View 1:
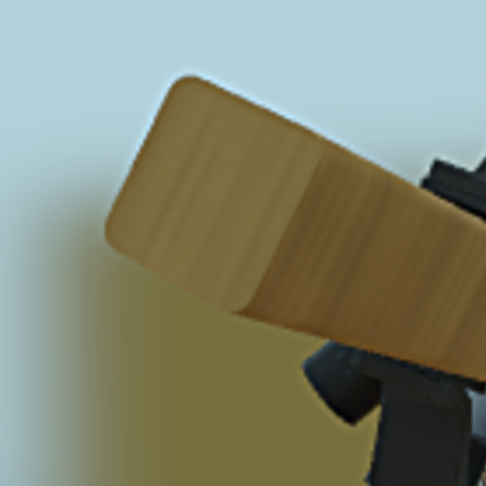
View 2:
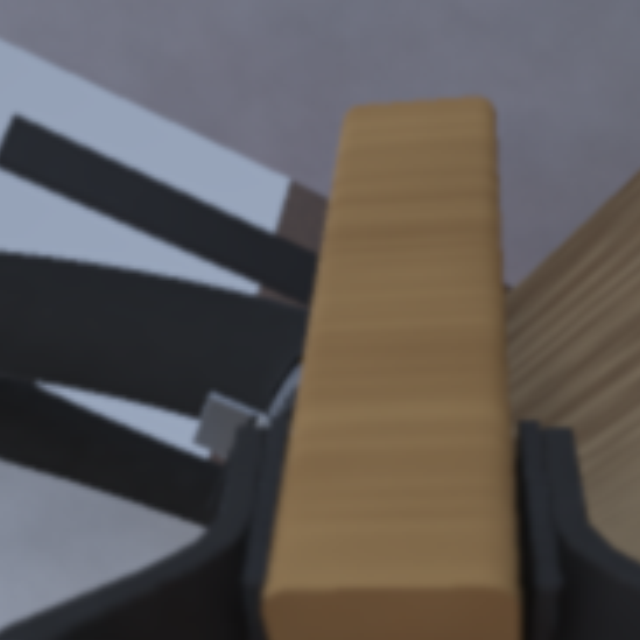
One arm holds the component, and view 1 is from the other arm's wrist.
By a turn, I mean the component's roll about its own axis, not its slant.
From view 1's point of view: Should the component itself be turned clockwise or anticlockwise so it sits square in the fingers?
Anticlockwise
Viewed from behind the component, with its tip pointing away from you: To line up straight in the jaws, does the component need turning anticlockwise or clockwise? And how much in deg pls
5 deg clockwise
